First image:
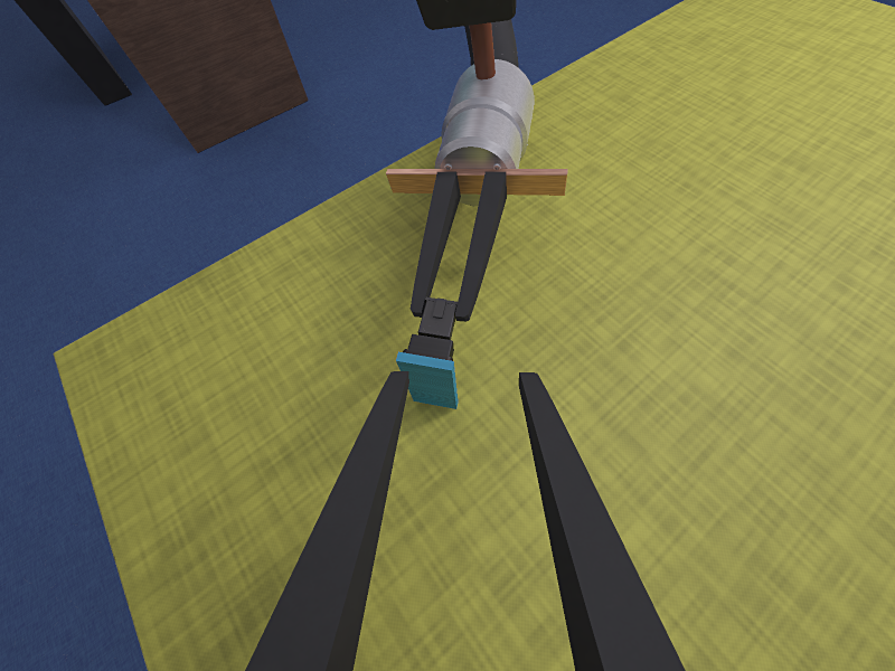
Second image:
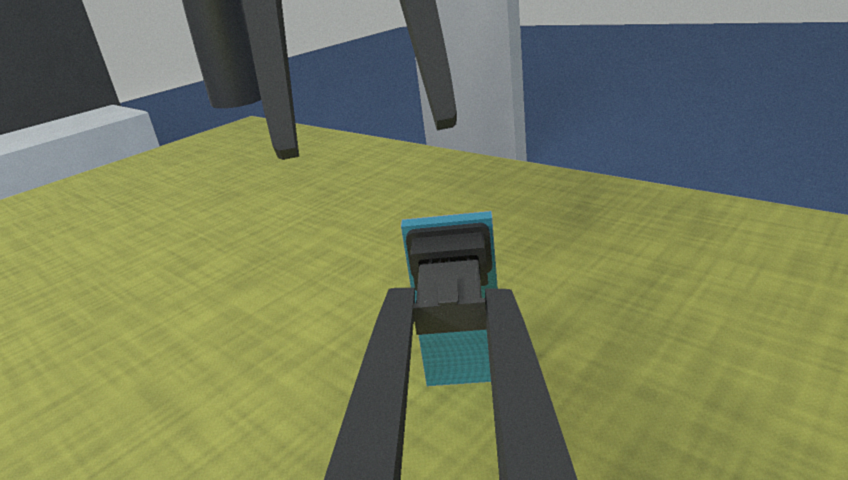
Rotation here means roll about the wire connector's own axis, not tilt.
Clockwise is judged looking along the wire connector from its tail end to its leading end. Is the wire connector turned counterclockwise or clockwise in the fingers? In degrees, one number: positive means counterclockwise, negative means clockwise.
6
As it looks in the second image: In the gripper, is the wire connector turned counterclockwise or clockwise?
counterclockwise
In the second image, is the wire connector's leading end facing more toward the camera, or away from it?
away
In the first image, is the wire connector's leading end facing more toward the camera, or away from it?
toward
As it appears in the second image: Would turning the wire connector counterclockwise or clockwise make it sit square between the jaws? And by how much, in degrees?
6 degrees clockwise
